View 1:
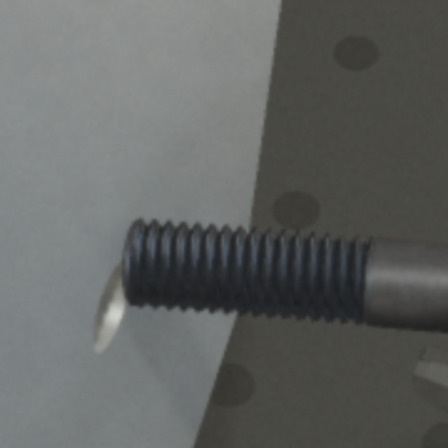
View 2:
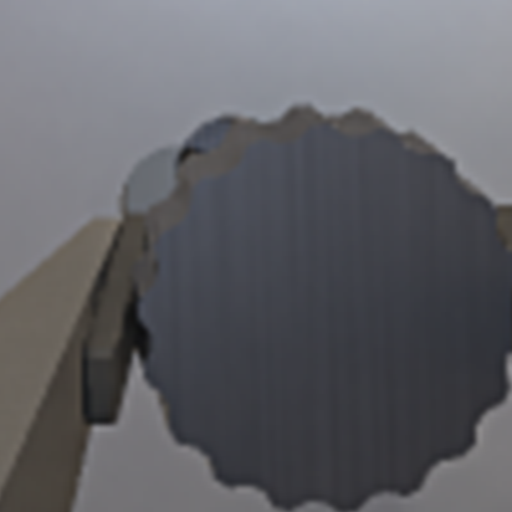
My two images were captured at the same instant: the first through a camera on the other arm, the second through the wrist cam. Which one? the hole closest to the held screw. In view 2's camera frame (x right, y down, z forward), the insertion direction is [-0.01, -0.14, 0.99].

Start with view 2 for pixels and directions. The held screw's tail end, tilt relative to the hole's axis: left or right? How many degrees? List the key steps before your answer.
Leading end at (231, 171)
50 mm back along its center line: (306, 277)
If it were straight, that would be at (200, 349)
The difference has a component of 88.9 px right
At about 12.6 px/mm, that's 88.9 / 12.6 = 7.1 mm
Its tail end leans asin(7.1 / 50) = 8° that way, so its leading end points left
Answer: Right, 8°
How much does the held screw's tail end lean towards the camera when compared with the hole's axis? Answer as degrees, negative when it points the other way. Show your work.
Leading end at (231, 171)
50 mm back along its center line: (306, 277)
If it were straight, that would be at (200, 349)
The difference has a component of 87.0 px closer to the camera
At about 12.13 px/mm, that's 87.0 / 12.13 = 7.2 mm
Its tail end leans asin(7.2 / 50) = 8° that way, so its leading end points farther from the camera
Answer: +8
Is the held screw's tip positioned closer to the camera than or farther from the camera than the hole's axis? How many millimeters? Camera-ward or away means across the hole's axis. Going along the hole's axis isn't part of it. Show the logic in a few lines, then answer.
View 2: leading end at (231, 171), hole at (182, 205)
View 1: leading end at (133, 262), hole at (111, 306)
Let g be the gap along the axis, d the offset away from view 2's camera, and s the offset to the right in view 2
s ≈ 4.2 mm
In view 2 it looks -4.4 mm out along the axis: 0.3 g + 0.95 d - 0.03 s = -4.4
In view 1 it looks 1.0 mm out along the axis: 0.97 g + 0.19 d + 0.18 s = 1.0
Solving: g = 1.2 mm, d = -4.9 mm
Answer: Closer, 4.9 mm
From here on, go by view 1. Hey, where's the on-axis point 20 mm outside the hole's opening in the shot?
(254, 350)
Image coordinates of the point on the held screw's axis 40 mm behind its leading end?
(437, 286)
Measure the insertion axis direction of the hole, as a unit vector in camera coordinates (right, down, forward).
[-0.93, -0.28, 0.22]
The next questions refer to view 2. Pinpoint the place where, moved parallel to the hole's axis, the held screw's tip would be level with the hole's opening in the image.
(232, 168)
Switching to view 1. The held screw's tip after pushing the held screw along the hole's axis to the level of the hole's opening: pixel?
(124, 259)
